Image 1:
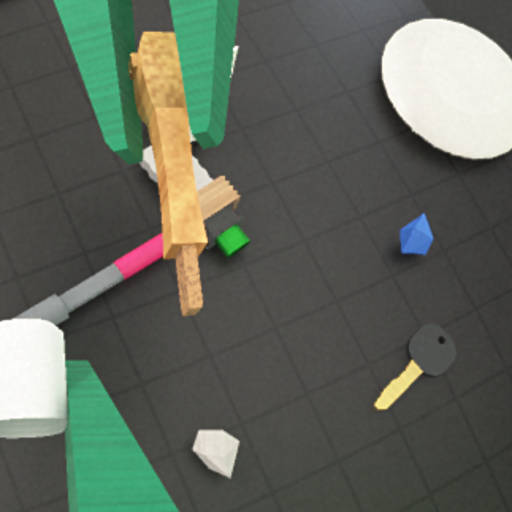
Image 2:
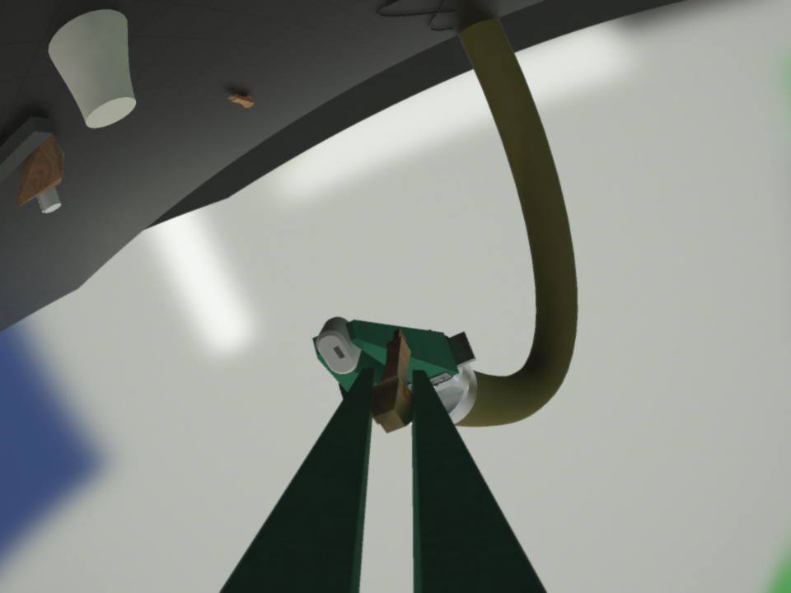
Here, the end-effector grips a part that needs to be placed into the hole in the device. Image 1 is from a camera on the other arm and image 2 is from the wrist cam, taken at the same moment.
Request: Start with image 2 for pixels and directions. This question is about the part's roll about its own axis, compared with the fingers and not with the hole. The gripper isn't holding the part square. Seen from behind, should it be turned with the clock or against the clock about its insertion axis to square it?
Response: It should be turned with the clock.

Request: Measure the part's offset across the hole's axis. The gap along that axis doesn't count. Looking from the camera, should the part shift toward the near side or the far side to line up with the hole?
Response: Far side

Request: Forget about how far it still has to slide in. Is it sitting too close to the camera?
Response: Yes

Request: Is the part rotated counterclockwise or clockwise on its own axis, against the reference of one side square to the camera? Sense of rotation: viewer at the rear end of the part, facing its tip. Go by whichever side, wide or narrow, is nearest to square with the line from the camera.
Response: Counterclockwise

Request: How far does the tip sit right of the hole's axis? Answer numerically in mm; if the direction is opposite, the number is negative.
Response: 22.5

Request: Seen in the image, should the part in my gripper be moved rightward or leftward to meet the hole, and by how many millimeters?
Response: Leftward, 22.5 mm
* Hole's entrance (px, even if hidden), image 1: [31, 334]
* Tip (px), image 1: [192, 311]
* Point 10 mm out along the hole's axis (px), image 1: [29, 280]
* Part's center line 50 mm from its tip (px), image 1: [160, 69]
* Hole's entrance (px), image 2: [339, 352]
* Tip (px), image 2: [400, 334]
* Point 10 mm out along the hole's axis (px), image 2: [334, 364]
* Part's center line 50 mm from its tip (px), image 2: [391, 408]
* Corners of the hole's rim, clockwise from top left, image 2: [332, 348], [338, 345], [345, 356], [339, 359]
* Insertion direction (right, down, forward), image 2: [0.07, -0.35, 0.94]
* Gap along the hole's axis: 2.1 mm
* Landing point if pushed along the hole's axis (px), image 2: [400, 332]
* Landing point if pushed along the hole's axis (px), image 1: [193, 323]
